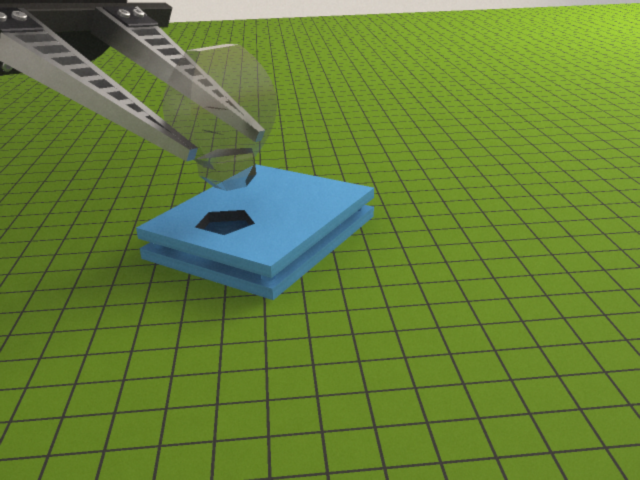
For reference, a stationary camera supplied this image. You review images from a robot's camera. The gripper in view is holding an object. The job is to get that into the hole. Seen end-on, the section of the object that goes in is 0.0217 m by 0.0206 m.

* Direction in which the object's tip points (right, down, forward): [0.07, 0.92, 0.39]
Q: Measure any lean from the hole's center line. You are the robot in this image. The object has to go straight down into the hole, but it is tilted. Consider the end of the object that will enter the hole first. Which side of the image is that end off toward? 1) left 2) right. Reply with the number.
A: 2
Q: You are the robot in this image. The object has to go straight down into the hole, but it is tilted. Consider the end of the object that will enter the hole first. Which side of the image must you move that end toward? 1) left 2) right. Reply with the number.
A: 1
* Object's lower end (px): [231, 185]
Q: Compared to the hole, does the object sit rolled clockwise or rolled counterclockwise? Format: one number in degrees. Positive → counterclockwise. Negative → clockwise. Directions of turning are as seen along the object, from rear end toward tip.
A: -13
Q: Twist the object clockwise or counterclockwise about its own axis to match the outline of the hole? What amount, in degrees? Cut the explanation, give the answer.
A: Counterclockwise, 13°
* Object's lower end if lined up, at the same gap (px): [222, 190]
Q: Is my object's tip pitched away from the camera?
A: No.
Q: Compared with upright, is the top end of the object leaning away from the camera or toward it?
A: away
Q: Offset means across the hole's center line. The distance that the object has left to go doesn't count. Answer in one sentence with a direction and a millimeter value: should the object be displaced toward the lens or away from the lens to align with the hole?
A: It should be displaced 4.3 mm toward the lens.
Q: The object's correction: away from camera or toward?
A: Toward the camera.
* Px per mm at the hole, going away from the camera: 1.1
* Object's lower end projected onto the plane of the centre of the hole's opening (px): [234, 215]
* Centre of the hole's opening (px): [225, 221]
